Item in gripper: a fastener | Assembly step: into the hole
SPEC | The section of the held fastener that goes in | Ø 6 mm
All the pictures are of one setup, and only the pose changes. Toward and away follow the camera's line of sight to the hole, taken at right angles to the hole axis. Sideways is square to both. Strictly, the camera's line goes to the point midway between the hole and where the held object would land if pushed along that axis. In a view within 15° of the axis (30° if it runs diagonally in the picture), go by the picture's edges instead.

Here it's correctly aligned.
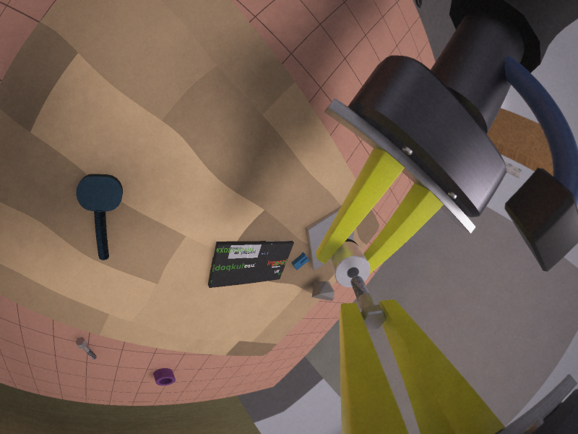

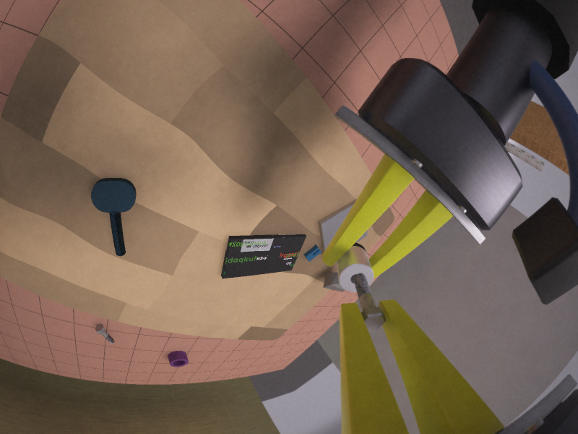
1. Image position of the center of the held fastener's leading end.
(359, 277)
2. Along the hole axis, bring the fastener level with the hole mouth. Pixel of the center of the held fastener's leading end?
(357, 268)

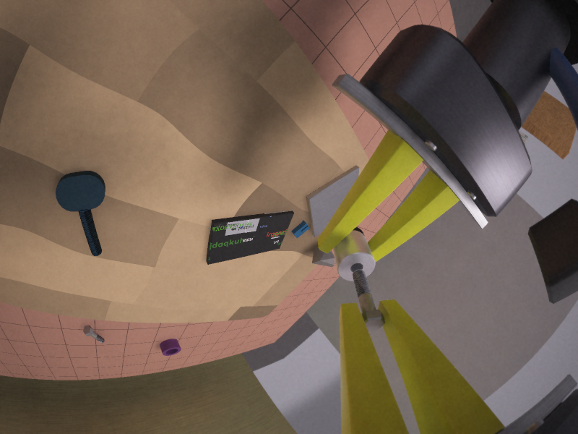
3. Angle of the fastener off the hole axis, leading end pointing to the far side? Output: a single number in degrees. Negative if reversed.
1
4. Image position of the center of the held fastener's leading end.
(358, 273)
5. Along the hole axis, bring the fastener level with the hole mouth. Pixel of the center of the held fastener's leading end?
(356, 267)

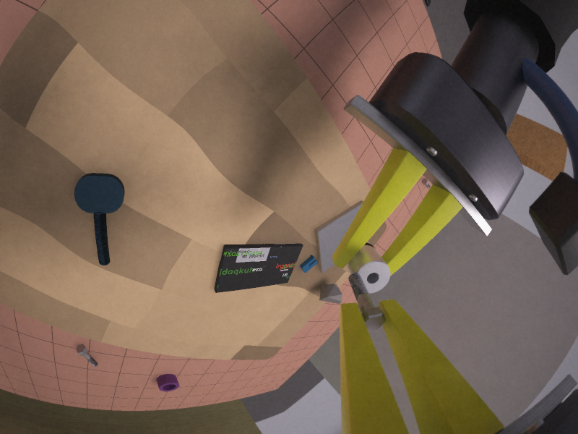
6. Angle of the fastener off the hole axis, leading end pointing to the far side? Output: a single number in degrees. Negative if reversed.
-7
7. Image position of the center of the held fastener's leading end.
(354, 277)
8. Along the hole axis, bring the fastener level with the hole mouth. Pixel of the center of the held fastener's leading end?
(354, 276)

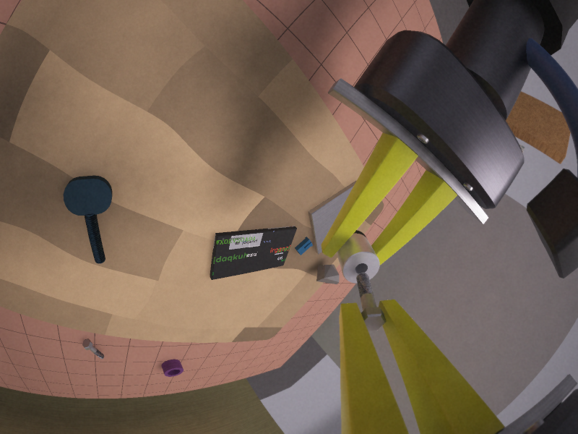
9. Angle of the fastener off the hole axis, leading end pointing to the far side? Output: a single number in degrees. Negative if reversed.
3
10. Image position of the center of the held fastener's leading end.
(362, 277)
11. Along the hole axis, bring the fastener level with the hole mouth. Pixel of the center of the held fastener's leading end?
(361, 273)
